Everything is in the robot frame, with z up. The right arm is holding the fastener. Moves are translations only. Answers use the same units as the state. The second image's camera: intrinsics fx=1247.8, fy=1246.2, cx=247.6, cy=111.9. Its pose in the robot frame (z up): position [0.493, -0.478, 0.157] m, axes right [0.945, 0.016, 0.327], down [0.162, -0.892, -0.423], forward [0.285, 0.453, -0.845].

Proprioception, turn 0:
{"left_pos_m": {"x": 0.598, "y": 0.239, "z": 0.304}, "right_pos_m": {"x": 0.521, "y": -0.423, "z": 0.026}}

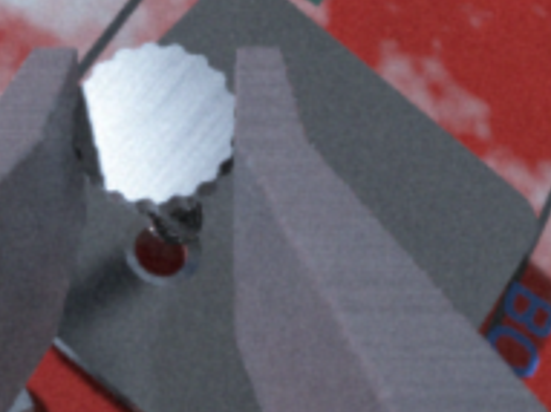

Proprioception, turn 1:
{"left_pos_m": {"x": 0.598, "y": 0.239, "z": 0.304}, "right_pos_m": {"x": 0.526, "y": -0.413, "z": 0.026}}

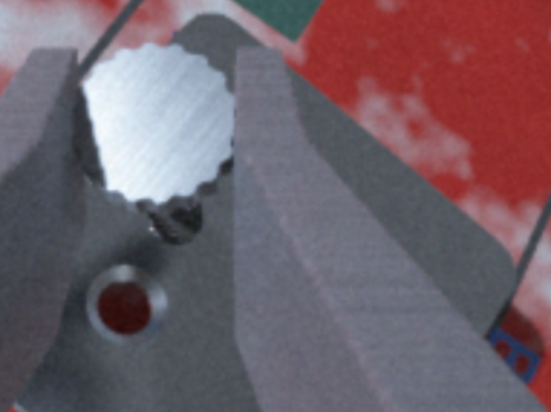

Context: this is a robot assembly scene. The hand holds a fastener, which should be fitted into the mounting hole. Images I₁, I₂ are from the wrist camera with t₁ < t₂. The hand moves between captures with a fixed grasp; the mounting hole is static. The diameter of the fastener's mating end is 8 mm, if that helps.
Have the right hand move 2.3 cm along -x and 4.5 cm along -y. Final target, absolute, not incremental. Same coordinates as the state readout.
{"x": 0.503, "y": -0.458, "z": 0.026}
